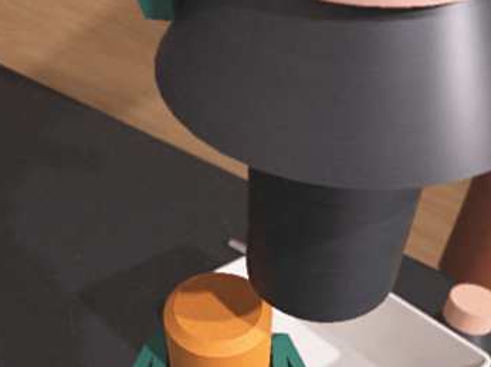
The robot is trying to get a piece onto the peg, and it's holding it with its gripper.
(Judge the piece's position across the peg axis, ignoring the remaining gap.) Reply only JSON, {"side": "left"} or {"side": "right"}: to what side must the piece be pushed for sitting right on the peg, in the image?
{"side": "left"}
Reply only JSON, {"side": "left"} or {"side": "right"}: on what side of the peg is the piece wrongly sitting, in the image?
{"side": "right"}
